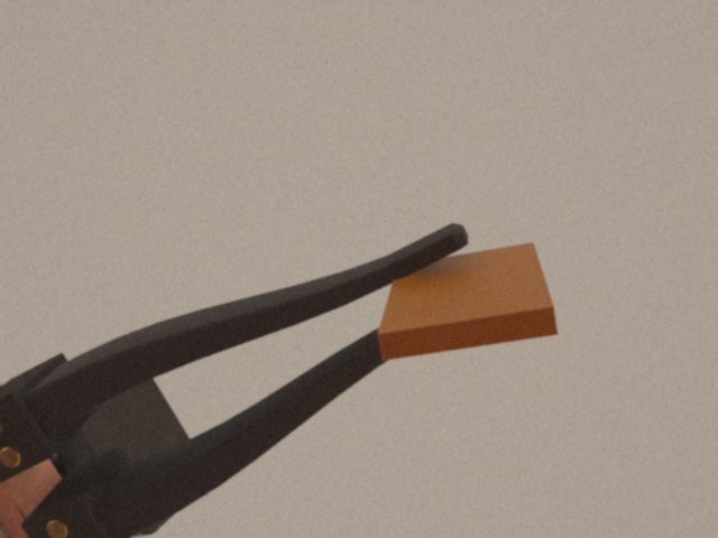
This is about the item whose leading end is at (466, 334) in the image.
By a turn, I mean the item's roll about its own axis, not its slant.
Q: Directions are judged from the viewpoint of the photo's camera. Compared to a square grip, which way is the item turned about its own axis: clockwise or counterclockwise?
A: clockwise
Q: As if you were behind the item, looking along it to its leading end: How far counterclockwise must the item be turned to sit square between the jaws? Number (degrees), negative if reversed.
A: -17
